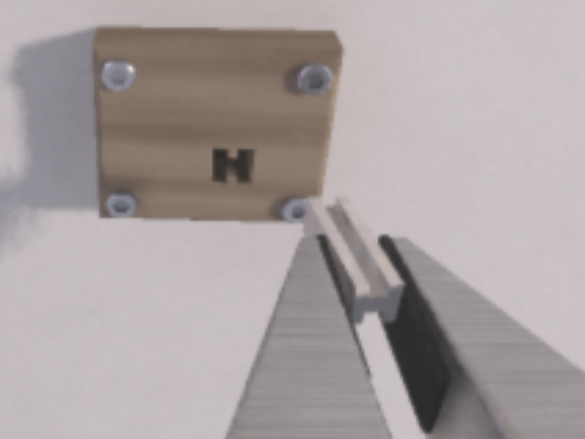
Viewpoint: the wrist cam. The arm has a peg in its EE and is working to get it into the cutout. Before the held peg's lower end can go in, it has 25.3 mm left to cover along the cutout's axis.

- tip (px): [324, 213]
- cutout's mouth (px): [231, 167]
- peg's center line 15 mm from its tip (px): [353, 264]
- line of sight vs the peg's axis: 40°
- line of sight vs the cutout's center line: 30°
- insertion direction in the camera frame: [0.05, -0.52, 0.85]
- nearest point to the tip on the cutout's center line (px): [238, 234]
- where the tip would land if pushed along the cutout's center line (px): [306, 147]
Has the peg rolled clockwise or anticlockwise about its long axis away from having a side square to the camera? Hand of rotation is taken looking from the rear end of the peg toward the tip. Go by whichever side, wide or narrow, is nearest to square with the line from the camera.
clockwise
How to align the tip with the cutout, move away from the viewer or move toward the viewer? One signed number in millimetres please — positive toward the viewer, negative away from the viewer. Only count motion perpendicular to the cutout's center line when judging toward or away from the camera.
-1.4
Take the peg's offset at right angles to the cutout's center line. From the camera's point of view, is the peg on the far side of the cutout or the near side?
The near side
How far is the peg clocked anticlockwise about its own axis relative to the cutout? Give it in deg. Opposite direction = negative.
0
